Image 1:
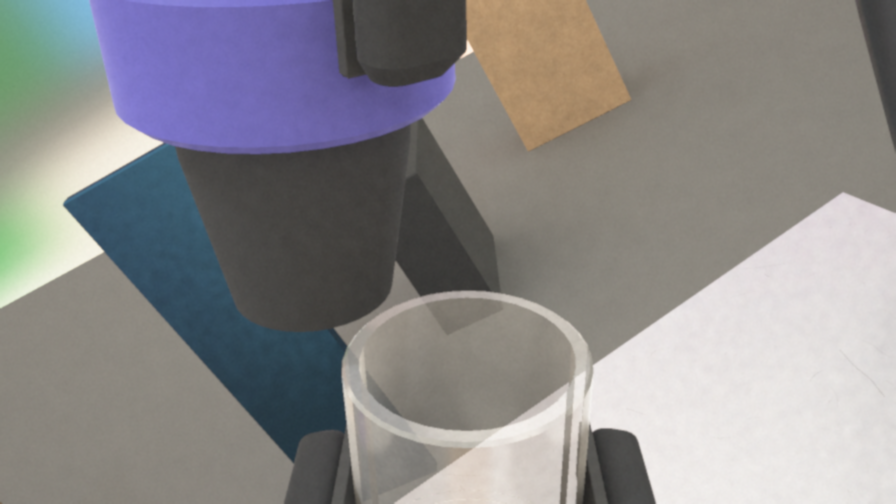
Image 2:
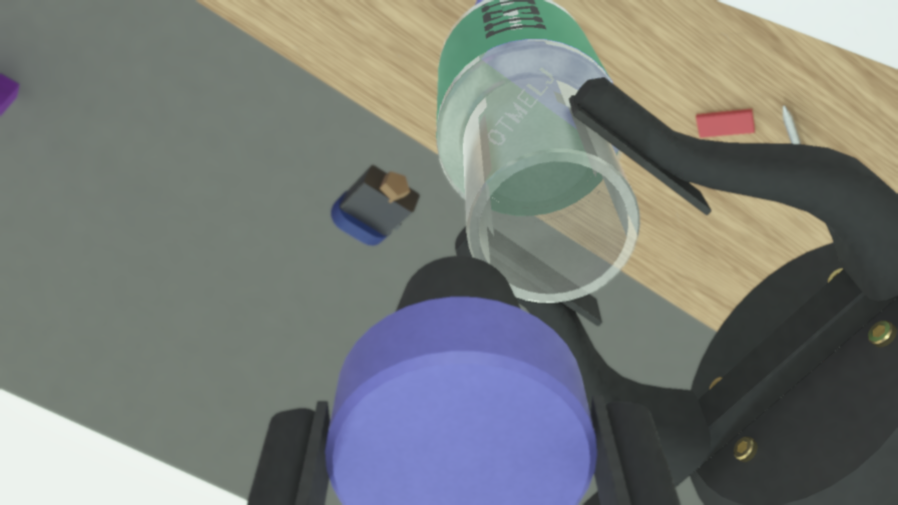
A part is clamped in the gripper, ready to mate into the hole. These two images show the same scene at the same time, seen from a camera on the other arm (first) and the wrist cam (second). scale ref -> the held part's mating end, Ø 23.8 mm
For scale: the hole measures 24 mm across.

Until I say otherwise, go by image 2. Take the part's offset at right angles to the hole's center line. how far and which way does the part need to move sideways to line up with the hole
17 mm right
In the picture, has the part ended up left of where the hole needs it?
Yes
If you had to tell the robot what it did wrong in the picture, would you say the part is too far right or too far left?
I'd say it's too far left.
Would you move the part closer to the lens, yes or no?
Yes
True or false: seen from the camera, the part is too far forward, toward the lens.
False
